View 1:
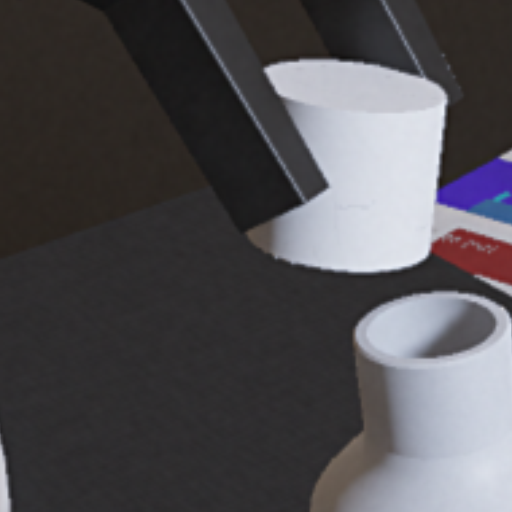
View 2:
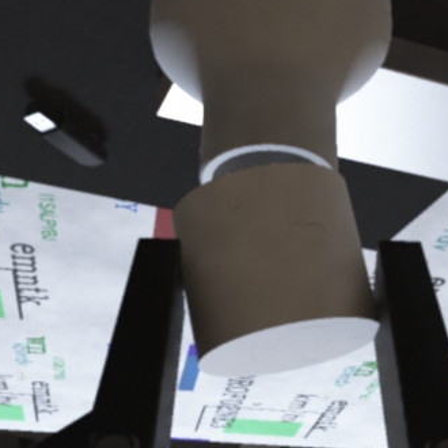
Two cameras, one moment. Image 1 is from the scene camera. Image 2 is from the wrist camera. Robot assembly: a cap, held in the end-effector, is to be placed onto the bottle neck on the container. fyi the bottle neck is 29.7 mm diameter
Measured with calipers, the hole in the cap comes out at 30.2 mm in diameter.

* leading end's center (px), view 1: (338, 240)
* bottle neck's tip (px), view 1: (431, 327)
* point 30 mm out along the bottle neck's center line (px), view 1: (415, 178)
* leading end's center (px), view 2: (258, 203)
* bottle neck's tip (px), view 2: (268, 181)
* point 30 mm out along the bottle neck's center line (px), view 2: (267, 310)
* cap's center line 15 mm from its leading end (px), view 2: (274, 276)
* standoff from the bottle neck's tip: 15 mm
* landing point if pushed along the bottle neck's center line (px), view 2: (259, 134)
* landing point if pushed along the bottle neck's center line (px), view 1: (347, 314)

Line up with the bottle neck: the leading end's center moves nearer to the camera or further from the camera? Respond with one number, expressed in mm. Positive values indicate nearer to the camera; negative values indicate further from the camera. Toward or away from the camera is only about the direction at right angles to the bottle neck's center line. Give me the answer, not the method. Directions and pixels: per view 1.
9

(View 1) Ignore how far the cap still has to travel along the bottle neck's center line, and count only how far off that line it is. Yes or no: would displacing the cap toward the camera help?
Yes

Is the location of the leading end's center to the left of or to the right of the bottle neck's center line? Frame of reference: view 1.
left

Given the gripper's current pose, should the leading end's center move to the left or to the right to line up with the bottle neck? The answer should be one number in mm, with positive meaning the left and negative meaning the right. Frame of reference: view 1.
-15

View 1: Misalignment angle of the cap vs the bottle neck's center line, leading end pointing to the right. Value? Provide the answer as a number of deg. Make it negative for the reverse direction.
-12

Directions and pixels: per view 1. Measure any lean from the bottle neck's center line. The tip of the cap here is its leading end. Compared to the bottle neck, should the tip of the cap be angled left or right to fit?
Right.

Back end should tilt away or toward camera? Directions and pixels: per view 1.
toward

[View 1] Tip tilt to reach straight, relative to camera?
6° away from the camera.
